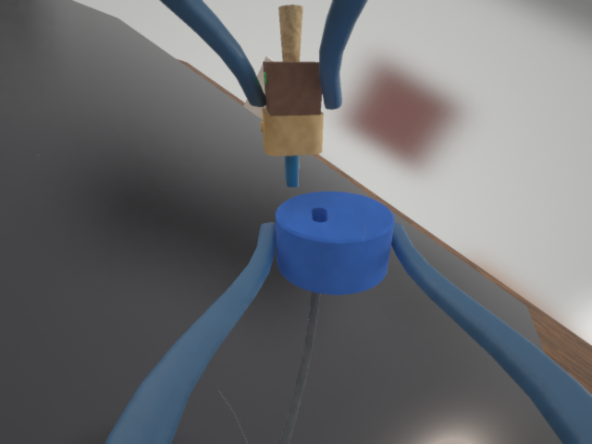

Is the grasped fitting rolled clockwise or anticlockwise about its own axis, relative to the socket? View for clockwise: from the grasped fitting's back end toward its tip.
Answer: anticlockwise

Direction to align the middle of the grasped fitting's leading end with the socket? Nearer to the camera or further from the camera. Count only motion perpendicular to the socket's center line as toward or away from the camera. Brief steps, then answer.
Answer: Tip at (291, 182), socket at (319, 214)
Gap along the axis ≈ 2.8 mm
Pushed straight in, it lands at (291, 188)
Its miss has a component of 25.6 px further from the camera
Scale that way ≈ 0.9 px/mm
Offset = 25.6 / 0.9 = 28.4 mm
=> nearer

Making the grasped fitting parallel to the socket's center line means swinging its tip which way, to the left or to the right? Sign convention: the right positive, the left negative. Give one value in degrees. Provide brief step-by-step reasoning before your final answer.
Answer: Tip at (291, 182)
50 mm back along its center line: (291, 64)
If it were straight, that would be at (291, 64)
The difference has a component of 0.0 px to the left
At about 2.5 px/mm, that's 0.0 / 2.5 = 0.0 mm
Its back end leans asin(0.0 / 50) = 0° that way
=> 0

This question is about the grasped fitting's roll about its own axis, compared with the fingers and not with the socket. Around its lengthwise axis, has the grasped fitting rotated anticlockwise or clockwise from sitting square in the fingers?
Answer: anticlockwise

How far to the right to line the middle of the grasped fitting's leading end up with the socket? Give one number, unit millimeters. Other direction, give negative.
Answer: +12.0

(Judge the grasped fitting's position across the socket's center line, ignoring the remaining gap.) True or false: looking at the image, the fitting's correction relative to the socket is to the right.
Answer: True

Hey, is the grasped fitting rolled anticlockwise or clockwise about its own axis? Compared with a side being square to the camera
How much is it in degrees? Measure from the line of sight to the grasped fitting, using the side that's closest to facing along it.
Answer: 7° anticlockwise
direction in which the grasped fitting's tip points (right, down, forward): [0.00, 0.90, 0.44]
